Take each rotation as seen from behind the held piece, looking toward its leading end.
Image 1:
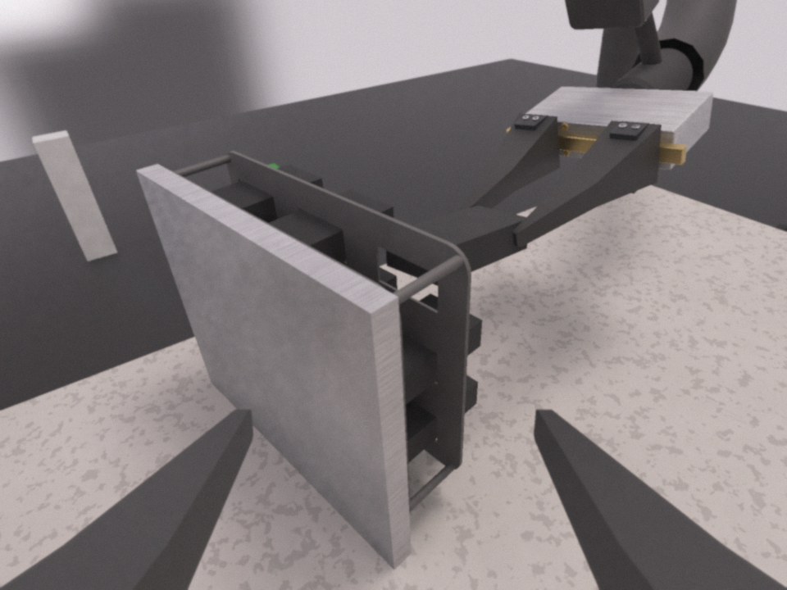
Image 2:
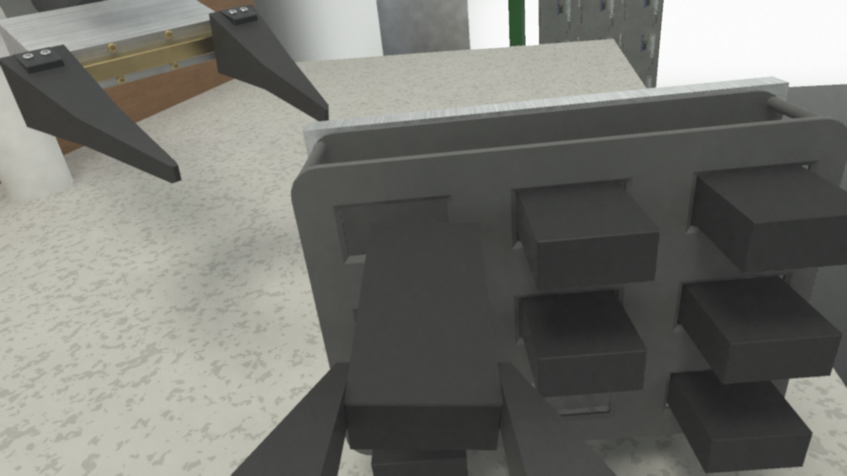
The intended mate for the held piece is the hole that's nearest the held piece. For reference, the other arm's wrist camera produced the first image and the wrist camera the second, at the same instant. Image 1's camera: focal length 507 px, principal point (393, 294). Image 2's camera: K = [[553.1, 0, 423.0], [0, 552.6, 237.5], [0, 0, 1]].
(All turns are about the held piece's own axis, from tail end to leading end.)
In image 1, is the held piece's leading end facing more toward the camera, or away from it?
Toward
